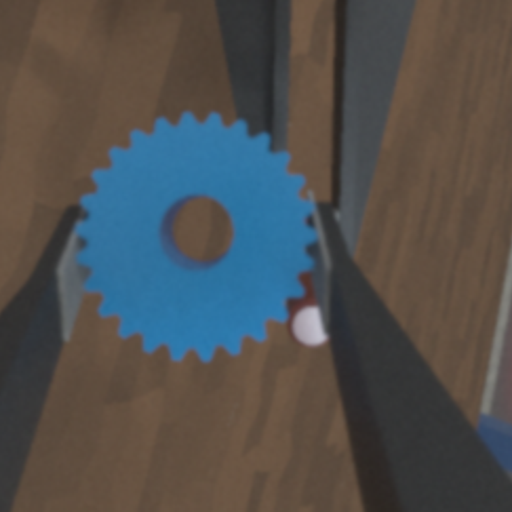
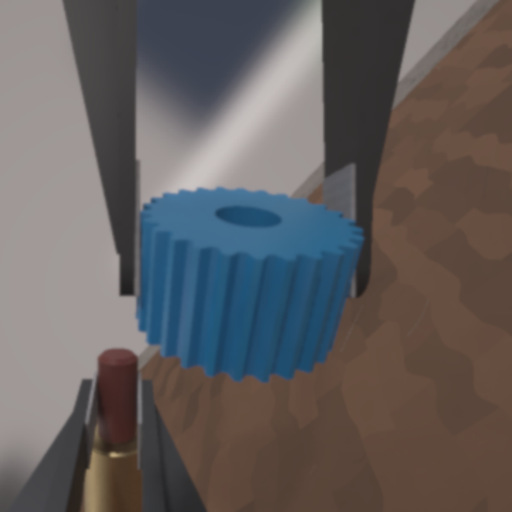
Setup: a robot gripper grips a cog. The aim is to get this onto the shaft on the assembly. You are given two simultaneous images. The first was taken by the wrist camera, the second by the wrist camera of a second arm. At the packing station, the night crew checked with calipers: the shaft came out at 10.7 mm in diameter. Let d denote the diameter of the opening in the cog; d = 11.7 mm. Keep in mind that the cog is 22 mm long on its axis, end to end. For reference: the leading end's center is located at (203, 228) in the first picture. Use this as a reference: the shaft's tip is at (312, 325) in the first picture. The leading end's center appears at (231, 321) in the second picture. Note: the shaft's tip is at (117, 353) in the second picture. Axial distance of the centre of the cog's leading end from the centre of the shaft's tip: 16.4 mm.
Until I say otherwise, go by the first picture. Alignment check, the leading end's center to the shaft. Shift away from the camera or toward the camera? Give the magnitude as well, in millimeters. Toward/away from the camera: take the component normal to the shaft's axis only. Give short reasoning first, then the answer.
The first picture: leading end at (203, 228), shaft at (312, 325)
The second picture: leading end at (231, 321), shaft at (117, 353)
Let g be the gap along the axis, d the offset away from the first picture's camera, and s the offset to the right in the first picture
s ≈ -18.9 mm
In the first picture it looks -21.6 mm out along the axis: 0.42 g + 0.9 d + 0.13 s = -21.6
In the second picture it looks 6.3 mm out along the axis: 0.94 g + 0.34 d - 0.04 s = 6.3
Solving: g = 16.4 mm, d = -28.9 mm
Answer: Away, 28.9 mm

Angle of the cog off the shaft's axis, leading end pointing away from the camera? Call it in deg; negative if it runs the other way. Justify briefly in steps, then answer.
Leading end at (203, 228)
20 mm back along its center line: (197, 232)
If it were straight, that would be at (199, 266)
The difference has a component of 32.7 px toward the camera
At about 6.15 px/mm, that's 32.7 / 6.15 = 5.3 mm
Its back end leans asin(5.3 / 20) = 15° that way, so its leading end points away from the camera
Answer: 15
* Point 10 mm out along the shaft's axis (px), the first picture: (318, 347)
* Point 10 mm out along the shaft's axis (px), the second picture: (118, 316)
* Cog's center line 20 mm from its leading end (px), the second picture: (246, 225)
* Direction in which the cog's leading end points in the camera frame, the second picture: [-0.05, 0.88, 0.46]
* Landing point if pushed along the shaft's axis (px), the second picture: (226, 397)
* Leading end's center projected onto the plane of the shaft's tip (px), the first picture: (206, 205)
